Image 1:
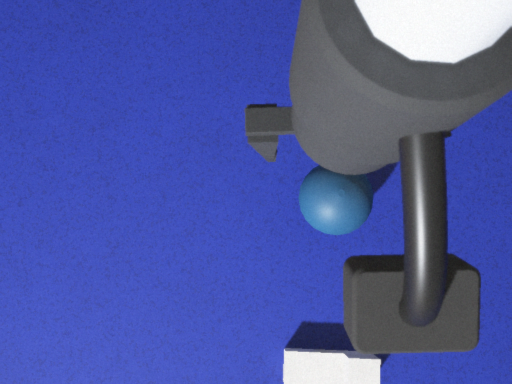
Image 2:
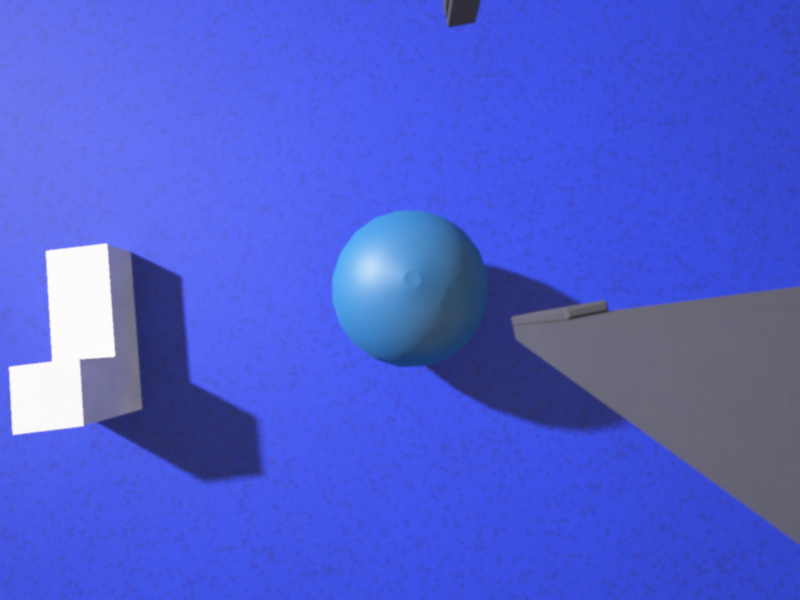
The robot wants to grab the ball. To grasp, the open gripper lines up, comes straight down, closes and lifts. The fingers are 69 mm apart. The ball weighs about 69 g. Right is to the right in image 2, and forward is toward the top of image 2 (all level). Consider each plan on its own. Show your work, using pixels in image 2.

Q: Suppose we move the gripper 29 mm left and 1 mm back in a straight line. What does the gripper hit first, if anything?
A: Path of the gripper's tip: (492, 166) to (365, 172)
Height above the table: 104 mm to 104 mm
Nothing is in the way.
Answer: Nothing

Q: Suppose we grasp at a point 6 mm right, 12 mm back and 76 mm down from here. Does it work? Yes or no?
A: Open fingertips: (451, 185) and (486, 354)
Their height above the table: 28 mm
Way in: clear.
The fingers overlap it by 23 mm from their tips.
They only catch its edge, so the first finger pushes it aside.
Answer: No

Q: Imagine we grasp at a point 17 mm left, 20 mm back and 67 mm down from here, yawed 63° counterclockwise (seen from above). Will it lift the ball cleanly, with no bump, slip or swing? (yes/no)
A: Open fingertips: (323, 262) and (500, 311)
Their height above the table: 37 mm
Way in: clear.
The fingers overlap it by 23 mm from their tips.
Width at the pads: 57 mm
Once gripped, the pads press on it about 10° from head-on.
Weight: about 69 g
Center of mass: (409, 289), 1 mm horizontally from the middle of where it's gripped
The pads can hold that.
Answer: yes
